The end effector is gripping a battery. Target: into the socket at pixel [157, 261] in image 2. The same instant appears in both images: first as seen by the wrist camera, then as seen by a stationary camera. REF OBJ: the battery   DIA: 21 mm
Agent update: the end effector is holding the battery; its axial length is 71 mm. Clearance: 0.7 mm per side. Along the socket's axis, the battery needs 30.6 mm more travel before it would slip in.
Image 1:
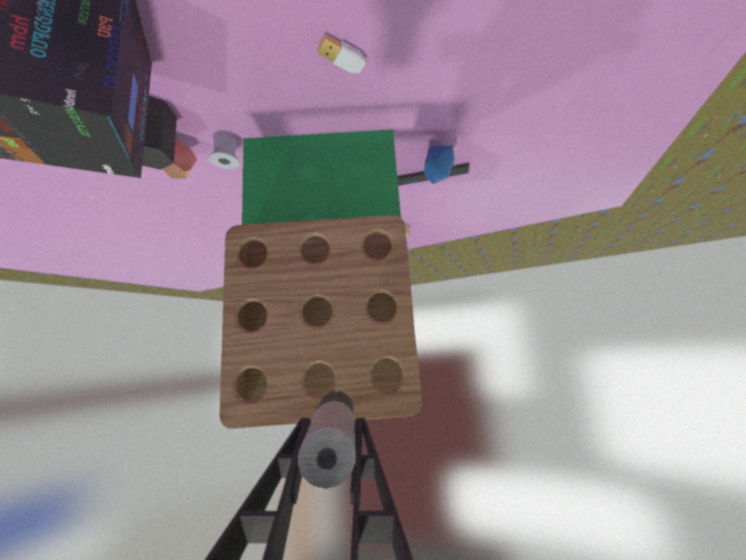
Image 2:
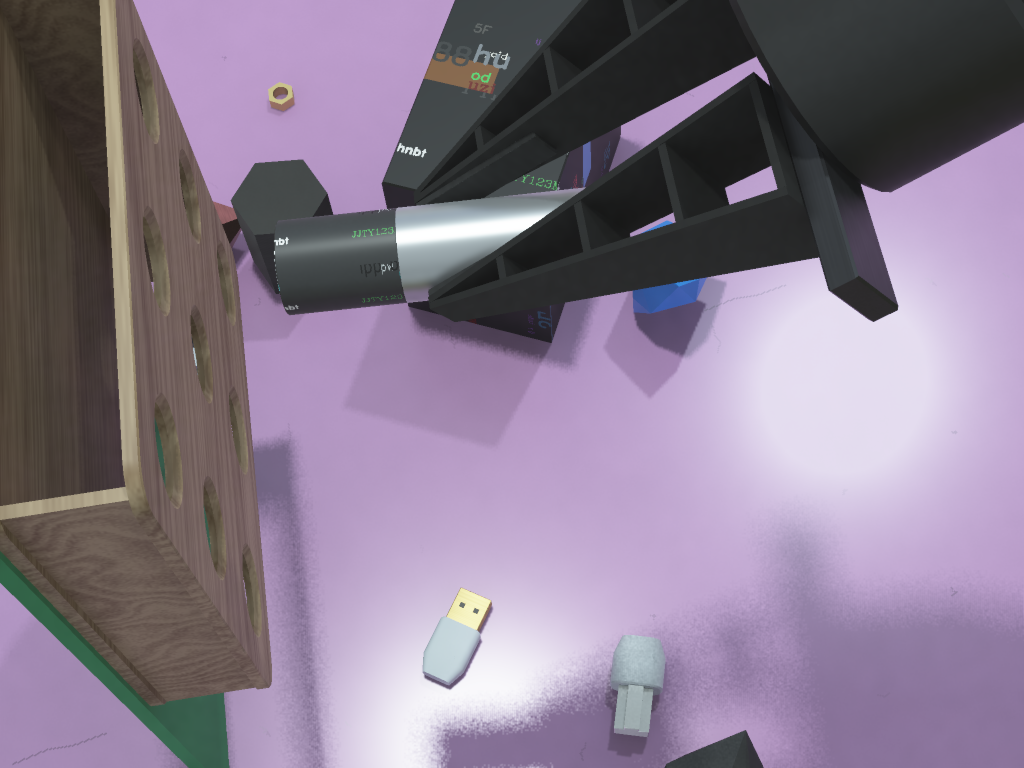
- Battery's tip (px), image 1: [336, 409]
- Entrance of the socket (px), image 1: [318, 379]
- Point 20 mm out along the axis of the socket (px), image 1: [313, 383]
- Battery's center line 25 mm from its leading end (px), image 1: [333, 421]
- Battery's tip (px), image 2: [283, 268]
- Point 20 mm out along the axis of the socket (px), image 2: [242, 248]
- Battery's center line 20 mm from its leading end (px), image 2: [372, 258]
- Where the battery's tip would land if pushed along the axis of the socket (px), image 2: [145, 289]
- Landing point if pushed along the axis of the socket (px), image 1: [341, 399]
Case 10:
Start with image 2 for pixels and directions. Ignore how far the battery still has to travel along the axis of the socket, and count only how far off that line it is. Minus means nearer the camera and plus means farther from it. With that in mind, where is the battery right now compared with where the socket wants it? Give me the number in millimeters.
-20.0 mm
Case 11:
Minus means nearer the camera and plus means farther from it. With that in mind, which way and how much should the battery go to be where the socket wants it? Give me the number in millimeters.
+20.0 mm
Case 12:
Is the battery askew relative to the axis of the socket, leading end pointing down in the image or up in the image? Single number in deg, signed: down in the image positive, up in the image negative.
-2
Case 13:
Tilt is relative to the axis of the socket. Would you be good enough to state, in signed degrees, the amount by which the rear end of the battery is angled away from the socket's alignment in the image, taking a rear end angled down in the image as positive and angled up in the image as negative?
+2°
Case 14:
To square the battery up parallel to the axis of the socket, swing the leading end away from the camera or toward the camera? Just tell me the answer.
Toward
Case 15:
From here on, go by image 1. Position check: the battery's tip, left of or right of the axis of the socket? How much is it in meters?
0.0162 m right
